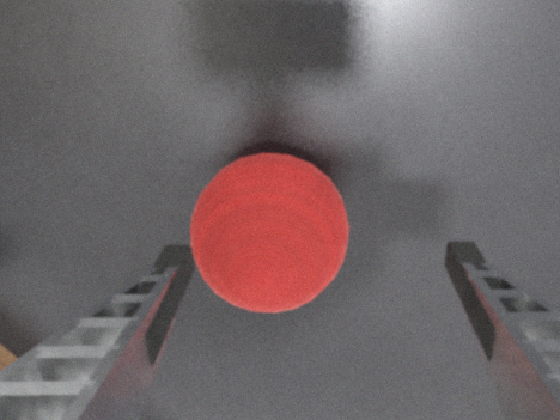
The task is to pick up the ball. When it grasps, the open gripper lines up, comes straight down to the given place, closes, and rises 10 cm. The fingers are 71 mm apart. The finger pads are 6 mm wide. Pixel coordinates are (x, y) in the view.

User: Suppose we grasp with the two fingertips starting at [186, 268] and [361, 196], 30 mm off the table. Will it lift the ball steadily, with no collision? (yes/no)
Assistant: yes
